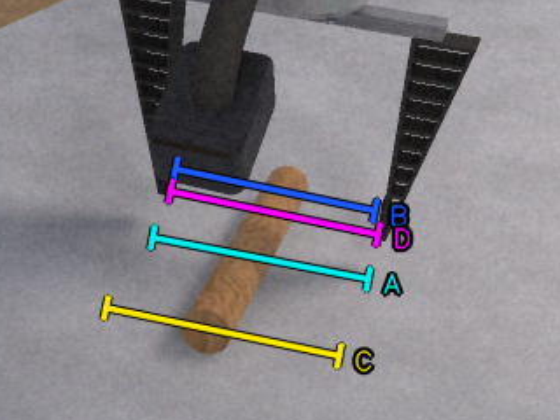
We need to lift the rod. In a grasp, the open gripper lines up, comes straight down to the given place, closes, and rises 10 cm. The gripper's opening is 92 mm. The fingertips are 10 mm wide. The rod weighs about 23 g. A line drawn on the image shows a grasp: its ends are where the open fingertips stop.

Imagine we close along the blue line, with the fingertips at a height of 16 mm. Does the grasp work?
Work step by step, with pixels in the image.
Open fingertips: (175, 169) and (374, 210)
Way in: clear.
The fingers overlap it by 3 mm from their tips.
They meet a corner or a slope.
That's too steep for friction to hold.
Answer: No.
